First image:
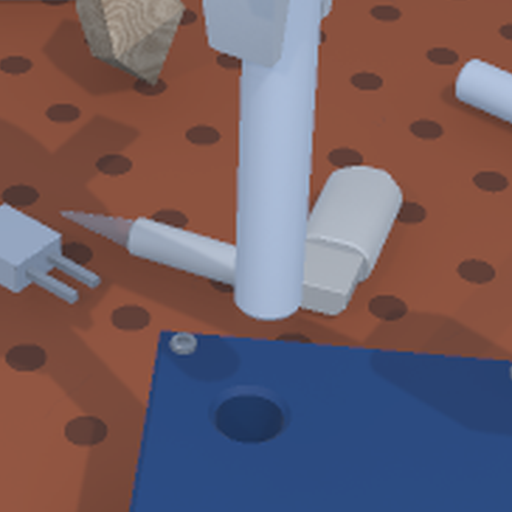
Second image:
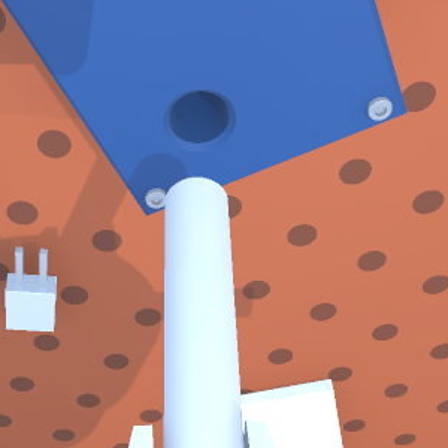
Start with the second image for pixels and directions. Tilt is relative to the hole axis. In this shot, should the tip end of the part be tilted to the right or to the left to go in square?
It should be tilted to the left.

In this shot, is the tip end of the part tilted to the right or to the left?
It's tilted to the right.

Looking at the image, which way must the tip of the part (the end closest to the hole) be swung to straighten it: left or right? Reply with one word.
left

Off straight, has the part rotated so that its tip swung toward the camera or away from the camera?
Toward the camera

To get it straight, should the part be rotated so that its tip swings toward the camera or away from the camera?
Away from the camera

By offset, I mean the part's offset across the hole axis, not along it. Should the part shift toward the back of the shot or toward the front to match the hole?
Toward the back

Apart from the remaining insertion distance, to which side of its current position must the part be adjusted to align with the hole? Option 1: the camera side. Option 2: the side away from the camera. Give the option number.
2

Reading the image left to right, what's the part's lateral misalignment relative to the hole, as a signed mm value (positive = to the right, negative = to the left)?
-2.4 mm

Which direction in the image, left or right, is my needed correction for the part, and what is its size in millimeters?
Right, 2.4 mm

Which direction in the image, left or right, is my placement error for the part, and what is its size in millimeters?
Left, 2.4 mm
